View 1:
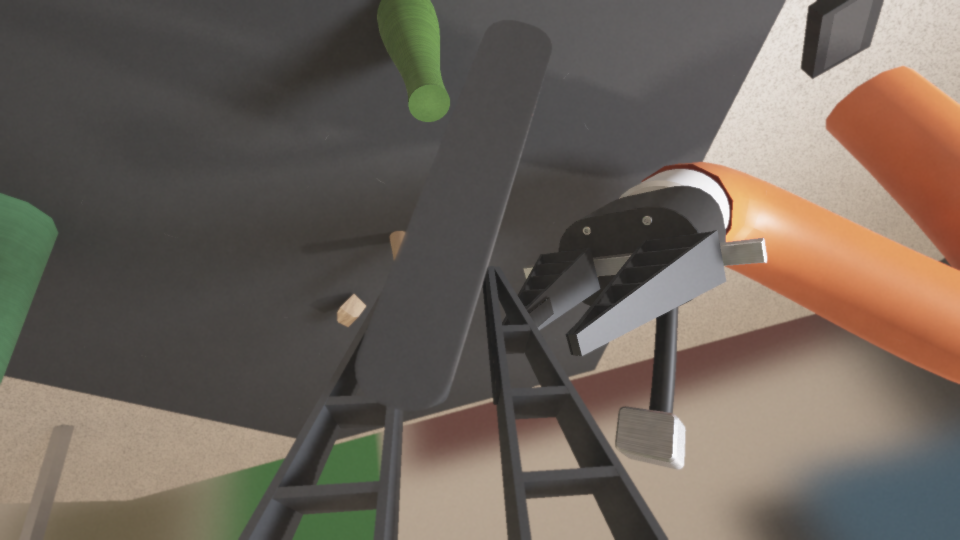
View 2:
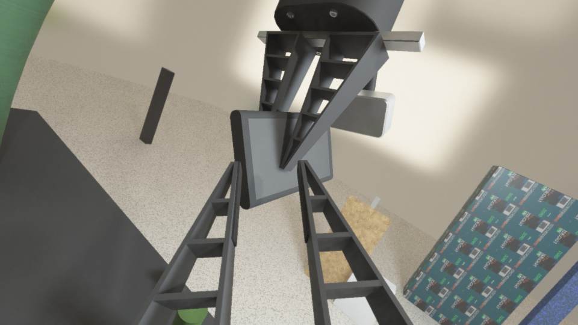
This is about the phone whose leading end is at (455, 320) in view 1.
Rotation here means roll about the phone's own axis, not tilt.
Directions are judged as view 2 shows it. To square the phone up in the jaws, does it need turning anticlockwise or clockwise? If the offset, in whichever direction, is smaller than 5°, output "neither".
Clockwise
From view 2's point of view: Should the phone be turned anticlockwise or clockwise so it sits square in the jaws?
Clockwise
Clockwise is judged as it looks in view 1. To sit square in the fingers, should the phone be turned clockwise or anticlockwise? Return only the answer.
Anticlockwise
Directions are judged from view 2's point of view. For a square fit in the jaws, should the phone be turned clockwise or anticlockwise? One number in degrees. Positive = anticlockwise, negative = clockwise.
-19
